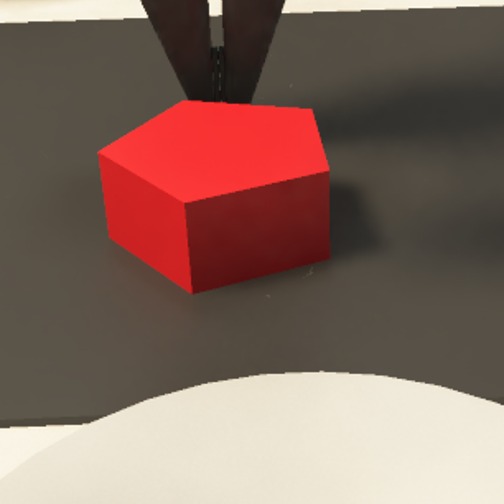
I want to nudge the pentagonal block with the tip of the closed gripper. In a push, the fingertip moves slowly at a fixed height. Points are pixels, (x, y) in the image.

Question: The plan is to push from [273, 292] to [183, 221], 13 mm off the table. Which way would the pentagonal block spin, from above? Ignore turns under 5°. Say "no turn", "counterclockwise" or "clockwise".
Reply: clockwise

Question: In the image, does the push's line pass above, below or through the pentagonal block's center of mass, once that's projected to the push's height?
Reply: Below it

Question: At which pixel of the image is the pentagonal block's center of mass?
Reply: [224, 187]

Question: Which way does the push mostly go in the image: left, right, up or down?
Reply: left
